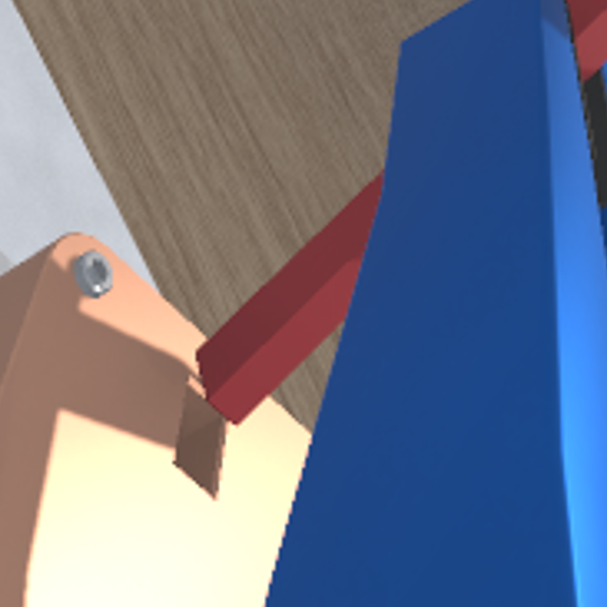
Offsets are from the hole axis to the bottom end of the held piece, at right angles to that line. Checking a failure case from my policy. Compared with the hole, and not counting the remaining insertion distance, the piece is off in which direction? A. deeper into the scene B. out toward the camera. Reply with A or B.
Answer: A
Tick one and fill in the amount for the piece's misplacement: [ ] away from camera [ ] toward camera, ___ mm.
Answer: Away from camera, 1.1 mm
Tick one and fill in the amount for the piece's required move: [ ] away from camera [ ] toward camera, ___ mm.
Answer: Toward camera, 1.1 mm
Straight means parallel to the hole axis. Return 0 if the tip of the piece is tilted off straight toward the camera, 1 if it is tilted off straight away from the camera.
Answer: 0
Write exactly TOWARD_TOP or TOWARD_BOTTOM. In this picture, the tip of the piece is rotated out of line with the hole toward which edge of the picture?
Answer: TOWARD_BOTTOM
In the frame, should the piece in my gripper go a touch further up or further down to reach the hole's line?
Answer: down
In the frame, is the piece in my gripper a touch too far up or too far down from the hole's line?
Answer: up
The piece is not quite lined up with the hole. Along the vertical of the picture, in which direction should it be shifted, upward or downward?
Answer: Downward
